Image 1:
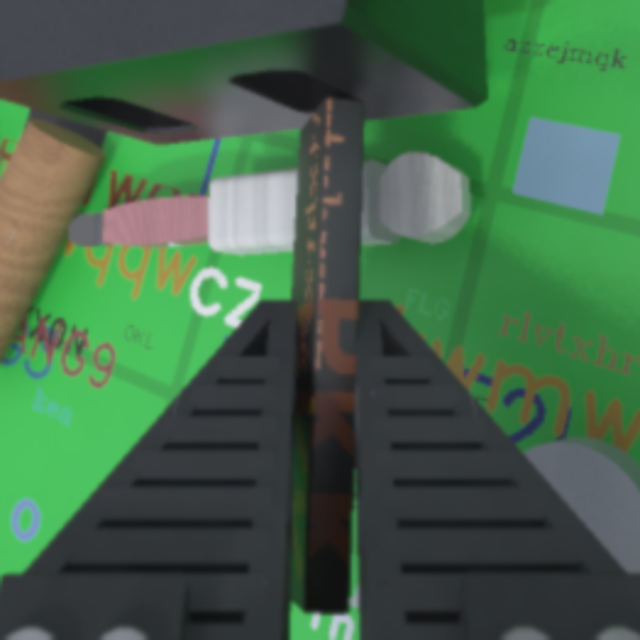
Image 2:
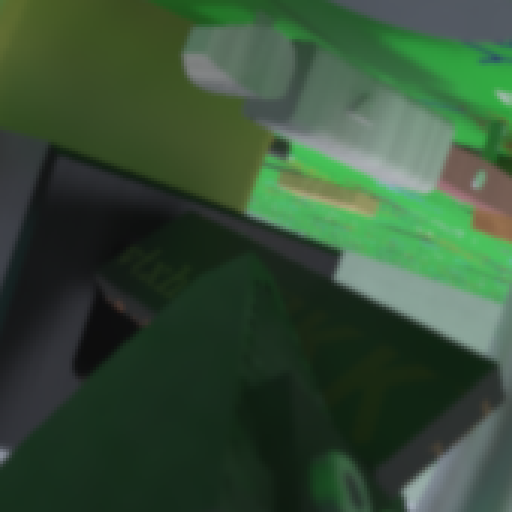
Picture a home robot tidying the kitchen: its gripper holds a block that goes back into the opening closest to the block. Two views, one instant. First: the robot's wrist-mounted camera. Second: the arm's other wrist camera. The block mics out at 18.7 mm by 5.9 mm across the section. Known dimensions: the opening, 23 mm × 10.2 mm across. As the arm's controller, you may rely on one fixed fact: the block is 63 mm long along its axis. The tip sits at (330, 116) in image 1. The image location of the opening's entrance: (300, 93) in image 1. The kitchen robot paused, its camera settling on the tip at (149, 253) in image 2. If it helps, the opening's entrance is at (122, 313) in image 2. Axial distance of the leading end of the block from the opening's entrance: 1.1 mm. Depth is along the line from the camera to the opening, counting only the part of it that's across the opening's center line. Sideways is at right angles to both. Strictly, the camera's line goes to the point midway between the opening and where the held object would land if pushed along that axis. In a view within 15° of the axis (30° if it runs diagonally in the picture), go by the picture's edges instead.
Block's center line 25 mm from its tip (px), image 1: (323, 287)
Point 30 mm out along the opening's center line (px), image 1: (298, 315)
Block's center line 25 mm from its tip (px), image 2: (238, 307)
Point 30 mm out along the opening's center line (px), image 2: (229, 375)
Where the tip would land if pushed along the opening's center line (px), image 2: (146, 252)
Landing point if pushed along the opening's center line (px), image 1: (330, 109)

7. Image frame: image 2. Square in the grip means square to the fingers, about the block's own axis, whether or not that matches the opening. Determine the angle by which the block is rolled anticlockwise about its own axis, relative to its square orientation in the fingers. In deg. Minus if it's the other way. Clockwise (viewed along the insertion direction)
-13

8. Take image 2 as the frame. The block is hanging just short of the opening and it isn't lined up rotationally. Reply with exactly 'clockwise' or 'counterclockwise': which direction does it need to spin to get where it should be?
counterclockwise

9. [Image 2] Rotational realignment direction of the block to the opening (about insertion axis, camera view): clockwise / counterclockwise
counterclockwise

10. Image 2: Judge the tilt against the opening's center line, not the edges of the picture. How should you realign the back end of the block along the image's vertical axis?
Tilt it up

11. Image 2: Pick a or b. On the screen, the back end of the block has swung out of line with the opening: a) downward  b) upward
a
